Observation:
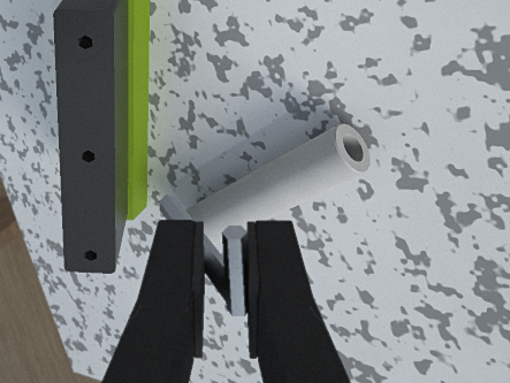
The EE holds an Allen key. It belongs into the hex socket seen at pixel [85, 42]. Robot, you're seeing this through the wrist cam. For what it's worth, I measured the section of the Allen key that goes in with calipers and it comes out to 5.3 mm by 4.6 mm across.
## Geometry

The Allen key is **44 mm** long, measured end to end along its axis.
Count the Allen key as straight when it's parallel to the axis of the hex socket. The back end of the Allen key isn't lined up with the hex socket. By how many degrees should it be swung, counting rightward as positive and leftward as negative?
-22°

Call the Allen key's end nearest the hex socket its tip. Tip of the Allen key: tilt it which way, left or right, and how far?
22° to the right

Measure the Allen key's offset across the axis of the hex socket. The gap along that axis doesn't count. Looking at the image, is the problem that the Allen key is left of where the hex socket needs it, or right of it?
It's right of it.

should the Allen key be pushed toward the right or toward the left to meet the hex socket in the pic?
toward the left

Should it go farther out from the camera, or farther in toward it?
Farther in toward the camera, 3.1 mm.

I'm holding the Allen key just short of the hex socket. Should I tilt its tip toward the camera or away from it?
Toward the camera.
